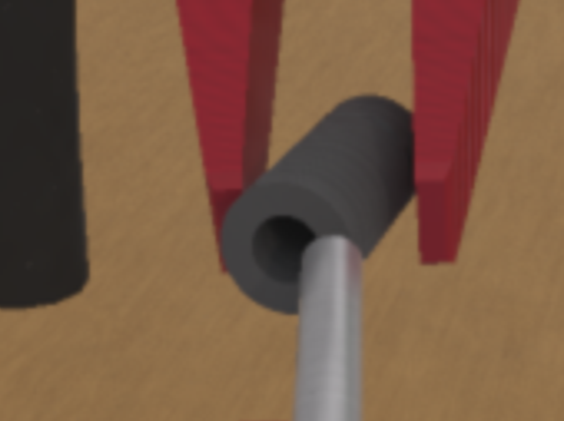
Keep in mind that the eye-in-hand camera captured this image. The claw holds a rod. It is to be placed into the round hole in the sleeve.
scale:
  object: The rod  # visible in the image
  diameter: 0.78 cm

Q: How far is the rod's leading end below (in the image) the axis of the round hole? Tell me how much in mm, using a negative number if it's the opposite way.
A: 0.2
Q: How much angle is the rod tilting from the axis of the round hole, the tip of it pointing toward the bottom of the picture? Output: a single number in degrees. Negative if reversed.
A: -8
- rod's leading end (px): (332, 263)
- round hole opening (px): (286, 249)
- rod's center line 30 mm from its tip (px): (328, 391)
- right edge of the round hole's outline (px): (321, 253)
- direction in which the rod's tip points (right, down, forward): [0.00, -0.59, 0.81]
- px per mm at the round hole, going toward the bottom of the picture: 7.3
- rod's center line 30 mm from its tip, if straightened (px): (258, 355)
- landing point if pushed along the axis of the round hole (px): (338, 256)
